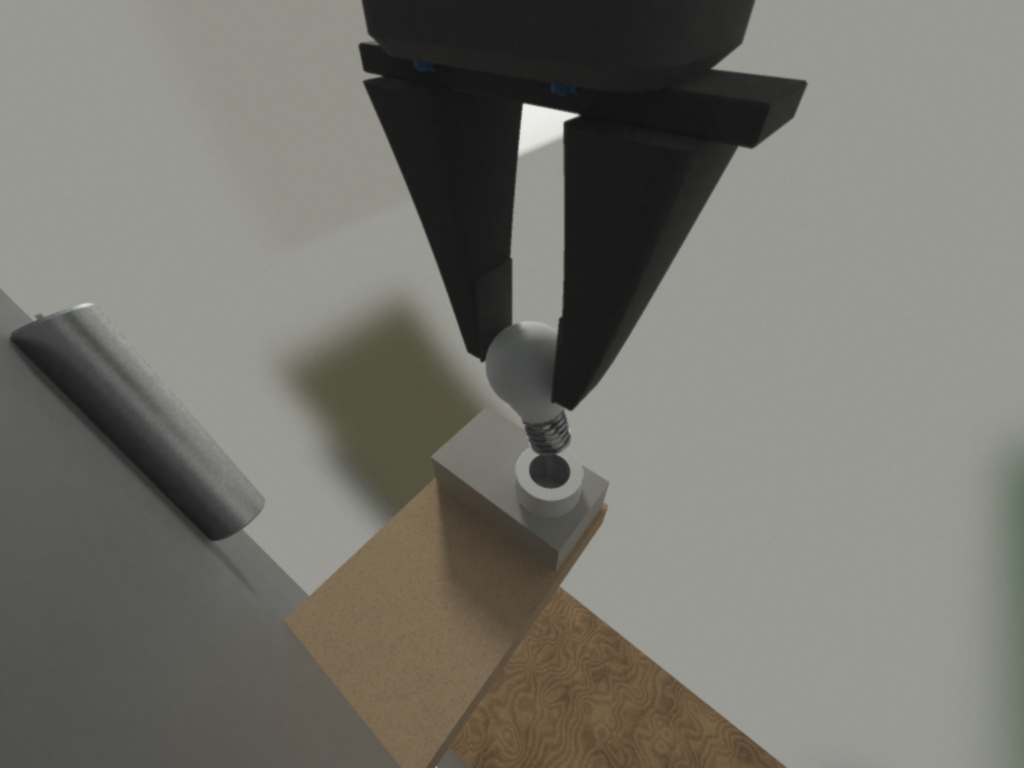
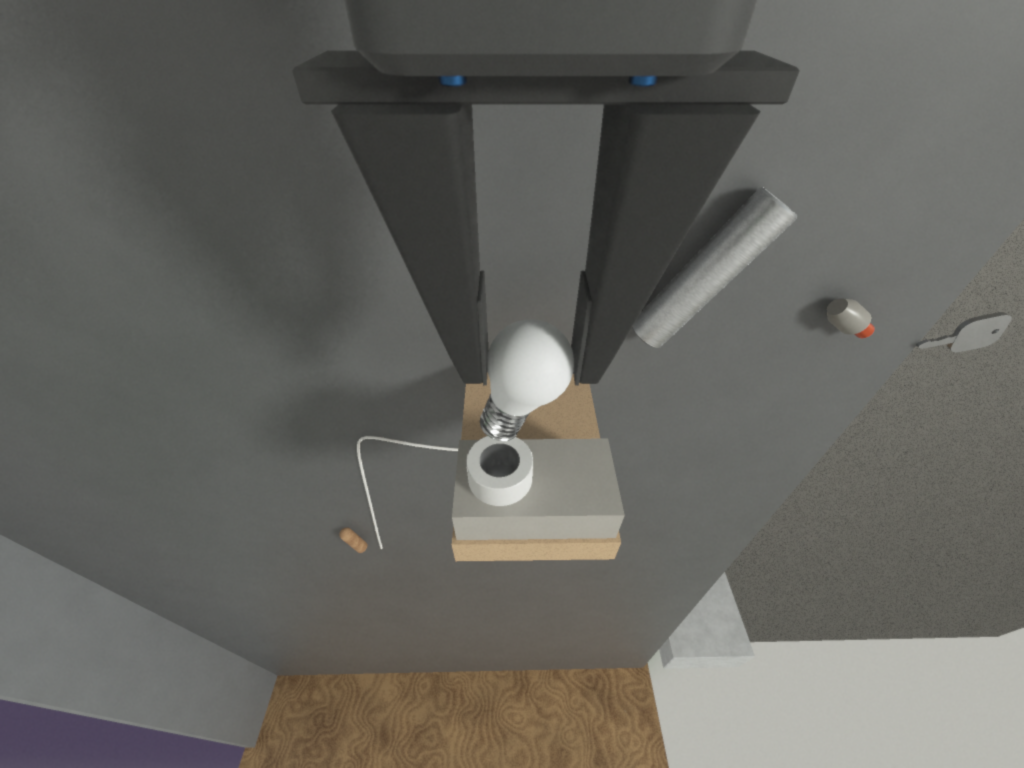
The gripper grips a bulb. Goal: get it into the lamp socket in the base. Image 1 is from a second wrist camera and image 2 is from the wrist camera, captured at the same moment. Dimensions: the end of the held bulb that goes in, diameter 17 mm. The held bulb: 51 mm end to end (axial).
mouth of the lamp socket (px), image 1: (549, 470)
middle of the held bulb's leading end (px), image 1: (550, 441)
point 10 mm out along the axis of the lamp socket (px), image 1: (551, 457)
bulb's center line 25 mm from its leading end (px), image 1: (536, 390)
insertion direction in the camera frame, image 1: [0.00, 0.70, 0.71]
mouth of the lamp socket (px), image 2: (499, 459)
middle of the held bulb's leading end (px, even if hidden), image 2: (498, 425)
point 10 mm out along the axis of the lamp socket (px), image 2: (499, 446)
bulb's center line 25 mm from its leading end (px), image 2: (519, 384)
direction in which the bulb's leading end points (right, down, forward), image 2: [-0.33, 0.67, 0.67]
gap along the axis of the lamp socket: 22.1 mm
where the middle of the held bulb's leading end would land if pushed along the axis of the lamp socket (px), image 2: (499, 457)
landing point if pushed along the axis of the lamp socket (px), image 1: (547, 472)
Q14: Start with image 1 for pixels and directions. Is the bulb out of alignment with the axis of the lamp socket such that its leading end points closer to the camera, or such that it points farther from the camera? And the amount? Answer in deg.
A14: 9.7 degrees closer
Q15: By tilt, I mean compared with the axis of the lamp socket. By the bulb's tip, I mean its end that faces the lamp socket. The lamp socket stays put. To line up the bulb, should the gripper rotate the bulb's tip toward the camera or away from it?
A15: Rotate the tip 9.7° away from the camera.
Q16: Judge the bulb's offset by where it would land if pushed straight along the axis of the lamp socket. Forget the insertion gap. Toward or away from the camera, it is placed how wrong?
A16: Too much toward the camera
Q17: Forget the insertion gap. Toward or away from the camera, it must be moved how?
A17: Away from the camera
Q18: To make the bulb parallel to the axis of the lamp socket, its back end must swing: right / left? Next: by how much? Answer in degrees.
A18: 16.7 degrees right
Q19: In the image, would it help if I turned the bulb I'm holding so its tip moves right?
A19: No
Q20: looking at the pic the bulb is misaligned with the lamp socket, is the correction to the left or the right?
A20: to the right
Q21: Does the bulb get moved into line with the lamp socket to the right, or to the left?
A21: right
